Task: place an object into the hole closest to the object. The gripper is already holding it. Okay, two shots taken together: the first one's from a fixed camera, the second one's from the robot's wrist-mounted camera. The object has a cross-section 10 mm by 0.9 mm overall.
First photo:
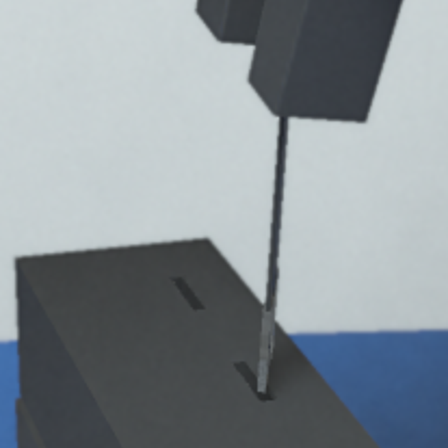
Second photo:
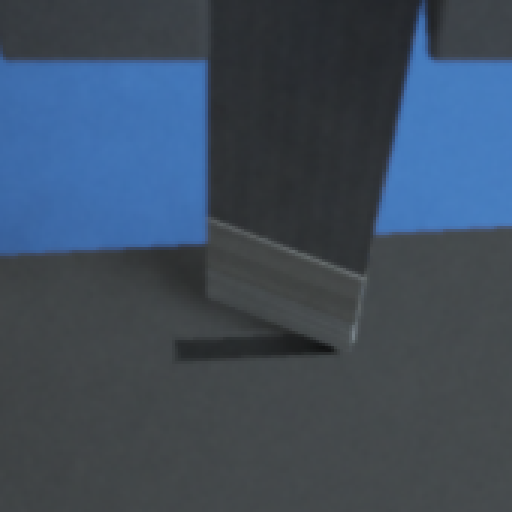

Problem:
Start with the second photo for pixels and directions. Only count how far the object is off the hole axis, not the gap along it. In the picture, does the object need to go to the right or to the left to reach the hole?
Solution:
It needs to go to the left.
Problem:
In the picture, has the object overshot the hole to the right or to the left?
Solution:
It has overshot to the right.
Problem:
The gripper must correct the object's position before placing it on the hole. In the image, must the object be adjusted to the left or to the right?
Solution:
To the left
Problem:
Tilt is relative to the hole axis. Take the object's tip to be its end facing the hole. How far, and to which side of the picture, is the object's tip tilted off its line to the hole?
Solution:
7° to the left
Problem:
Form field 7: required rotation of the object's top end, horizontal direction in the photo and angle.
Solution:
Left, 7°
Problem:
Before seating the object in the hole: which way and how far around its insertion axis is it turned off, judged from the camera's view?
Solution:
clockwise 23°
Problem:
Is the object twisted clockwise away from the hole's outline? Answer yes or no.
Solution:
Yes
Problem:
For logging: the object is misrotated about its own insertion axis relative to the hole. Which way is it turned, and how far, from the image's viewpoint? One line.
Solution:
clockwise 23 degrees
